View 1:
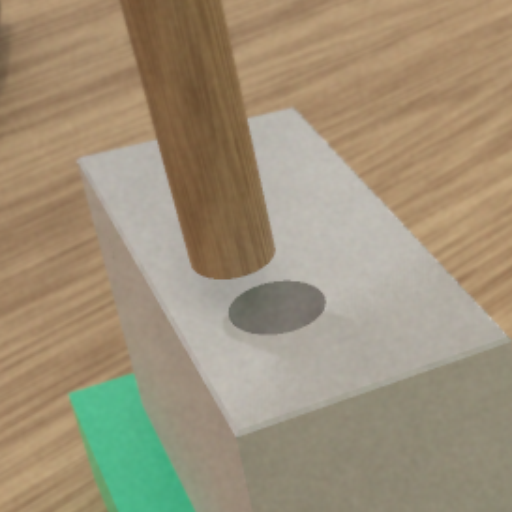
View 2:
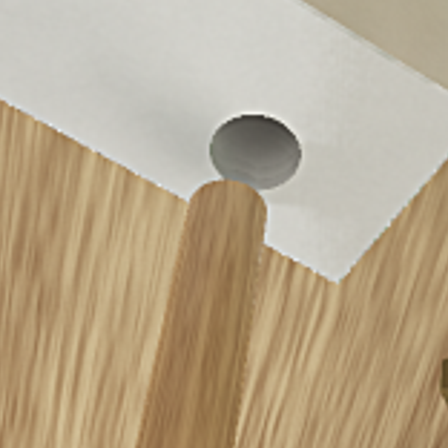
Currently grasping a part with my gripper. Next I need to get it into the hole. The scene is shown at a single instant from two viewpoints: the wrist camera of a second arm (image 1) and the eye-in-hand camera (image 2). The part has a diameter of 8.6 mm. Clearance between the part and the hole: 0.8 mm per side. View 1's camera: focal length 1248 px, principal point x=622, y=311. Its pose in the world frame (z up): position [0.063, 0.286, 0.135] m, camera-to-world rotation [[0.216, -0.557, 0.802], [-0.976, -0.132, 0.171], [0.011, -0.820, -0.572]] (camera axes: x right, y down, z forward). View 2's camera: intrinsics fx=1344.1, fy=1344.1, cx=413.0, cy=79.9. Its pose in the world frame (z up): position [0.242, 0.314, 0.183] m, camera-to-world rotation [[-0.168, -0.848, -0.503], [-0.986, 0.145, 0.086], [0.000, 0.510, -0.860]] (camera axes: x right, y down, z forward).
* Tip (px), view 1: x=233, y=255
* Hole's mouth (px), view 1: x=277, y=306
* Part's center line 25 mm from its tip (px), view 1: x=178, y=29
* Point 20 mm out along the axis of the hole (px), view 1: x=247, y=139
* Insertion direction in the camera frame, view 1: [-0.01, 0.82, 0.57]
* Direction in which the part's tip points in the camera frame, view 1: [0.01, 0.79, 0.61]
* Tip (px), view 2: x=227, y=211
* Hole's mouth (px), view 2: x=255, y=153
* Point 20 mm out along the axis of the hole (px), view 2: x=234, y=265
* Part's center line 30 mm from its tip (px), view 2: x=189, y=424
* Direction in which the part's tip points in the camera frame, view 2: [0.00, -0.55, 0.83]
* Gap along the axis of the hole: 0.0075 m
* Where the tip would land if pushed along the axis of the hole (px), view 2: x=235, y=171
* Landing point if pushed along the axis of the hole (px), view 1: x=244, y=314
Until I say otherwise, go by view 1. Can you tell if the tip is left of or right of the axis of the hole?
Left
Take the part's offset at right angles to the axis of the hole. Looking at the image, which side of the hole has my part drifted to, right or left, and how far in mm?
Left, 3.4 mm
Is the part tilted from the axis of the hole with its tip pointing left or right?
Right
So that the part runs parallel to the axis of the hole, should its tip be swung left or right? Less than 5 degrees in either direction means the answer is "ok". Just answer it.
ok
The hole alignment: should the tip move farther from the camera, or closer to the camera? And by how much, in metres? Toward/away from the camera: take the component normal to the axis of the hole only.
Farther, 0.0003 m
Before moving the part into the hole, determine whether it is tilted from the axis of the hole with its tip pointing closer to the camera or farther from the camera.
Farther
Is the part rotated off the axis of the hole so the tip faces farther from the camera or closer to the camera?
Farther
